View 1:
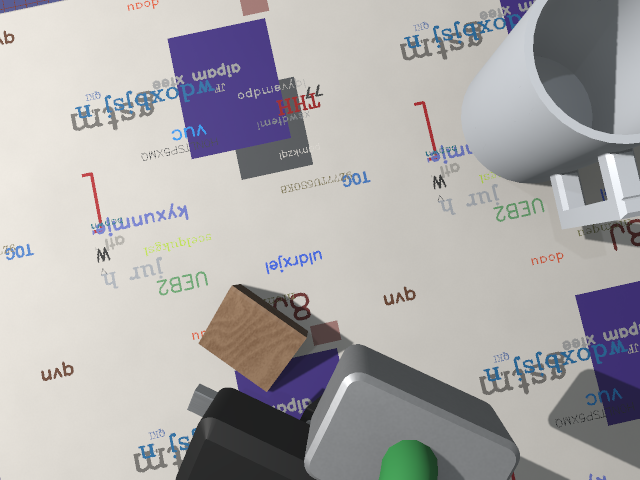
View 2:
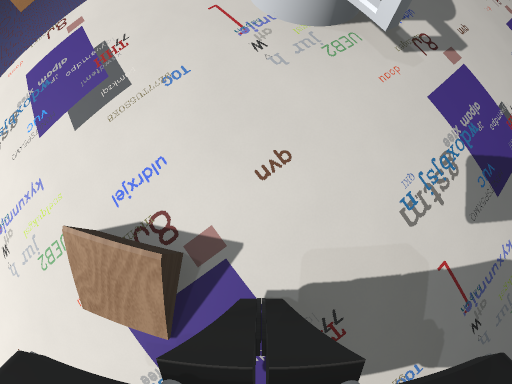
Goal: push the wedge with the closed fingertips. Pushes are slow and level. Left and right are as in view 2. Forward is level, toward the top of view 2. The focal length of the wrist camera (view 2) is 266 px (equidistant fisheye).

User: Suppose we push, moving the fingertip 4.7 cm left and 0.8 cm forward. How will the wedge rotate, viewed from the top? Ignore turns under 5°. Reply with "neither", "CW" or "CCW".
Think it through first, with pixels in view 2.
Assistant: The push goes from (261, 306) to (143, 279).
In view 2, it goes mostly left.
The center of mass is at (121, 274).
The push's line passes through the center of mass.
Pushing left, through the center of mass, slides it with almost no turn.
Answer: neither
